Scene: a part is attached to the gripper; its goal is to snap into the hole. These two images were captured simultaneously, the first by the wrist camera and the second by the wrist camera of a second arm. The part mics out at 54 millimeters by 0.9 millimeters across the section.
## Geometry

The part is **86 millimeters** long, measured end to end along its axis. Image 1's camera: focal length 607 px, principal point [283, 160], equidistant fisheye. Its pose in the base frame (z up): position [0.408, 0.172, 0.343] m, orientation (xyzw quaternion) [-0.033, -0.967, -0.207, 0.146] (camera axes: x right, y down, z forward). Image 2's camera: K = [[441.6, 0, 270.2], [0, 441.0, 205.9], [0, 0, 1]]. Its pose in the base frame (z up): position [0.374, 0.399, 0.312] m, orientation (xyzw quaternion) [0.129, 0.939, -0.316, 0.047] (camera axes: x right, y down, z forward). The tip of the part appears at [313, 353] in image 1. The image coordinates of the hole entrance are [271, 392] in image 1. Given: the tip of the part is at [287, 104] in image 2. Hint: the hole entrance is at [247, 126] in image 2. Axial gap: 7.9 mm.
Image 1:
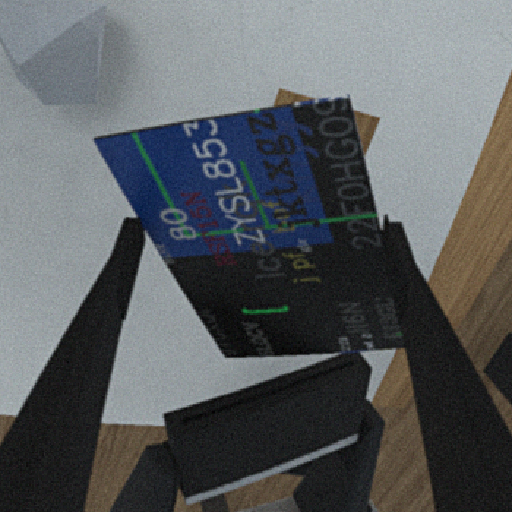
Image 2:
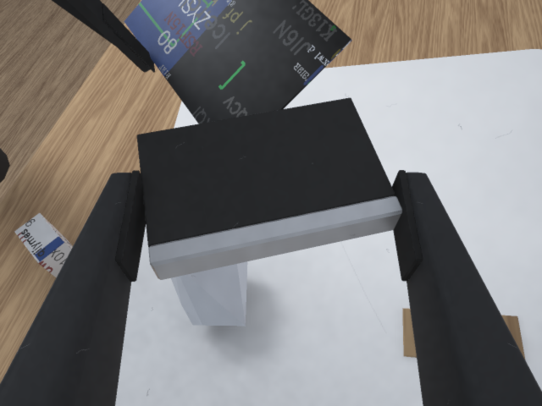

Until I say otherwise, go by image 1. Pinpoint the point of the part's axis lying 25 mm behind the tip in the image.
[291, 304]
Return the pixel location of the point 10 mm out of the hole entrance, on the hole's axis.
[272, 370]
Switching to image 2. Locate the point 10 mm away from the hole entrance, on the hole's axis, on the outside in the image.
[241, 102]
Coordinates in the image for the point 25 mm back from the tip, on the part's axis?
[246, 58]
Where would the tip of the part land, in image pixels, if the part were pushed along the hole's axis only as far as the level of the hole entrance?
[293, 123]
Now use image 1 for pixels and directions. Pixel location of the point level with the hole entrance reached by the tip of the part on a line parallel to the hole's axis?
[311, 371]
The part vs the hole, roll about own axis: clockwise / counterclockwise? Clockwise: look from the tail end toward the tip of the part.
Clockwise
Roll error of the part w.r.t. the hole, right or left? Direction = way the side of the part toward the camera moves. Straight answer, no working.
Left
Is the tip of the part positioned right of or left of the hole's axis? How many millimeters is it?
11 mm right
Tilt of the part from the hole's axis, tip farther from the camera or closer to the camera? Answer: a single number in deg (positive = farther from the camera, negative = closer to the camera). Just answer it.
10.0
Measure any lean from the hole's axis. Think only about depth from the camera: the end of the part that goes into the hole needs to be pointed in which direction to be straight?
Toward the camera
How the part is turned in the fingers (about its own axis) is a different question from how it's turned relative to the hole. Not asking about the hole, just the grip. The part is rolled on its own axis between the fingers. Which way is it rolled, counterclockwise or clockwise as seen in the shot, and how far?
Clockwise, 7.0°
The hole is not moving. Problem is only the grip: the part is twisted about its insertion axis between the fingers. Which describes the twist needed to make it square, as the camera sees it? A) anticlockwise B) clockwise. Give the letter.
A
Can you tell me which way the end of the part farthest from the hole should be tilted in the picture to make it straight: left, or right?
Right
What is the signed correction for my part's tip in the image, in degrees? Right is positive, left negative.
-16.4°
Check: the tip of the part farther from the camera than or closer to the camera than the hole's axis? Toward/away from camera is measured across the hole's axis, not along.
Farther
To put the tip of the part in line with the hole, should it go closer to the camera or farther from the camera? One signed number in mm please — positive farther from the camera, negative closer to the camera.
-9
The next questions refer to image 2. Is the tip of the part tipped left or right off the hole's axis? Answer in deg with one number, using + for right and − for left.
18.6
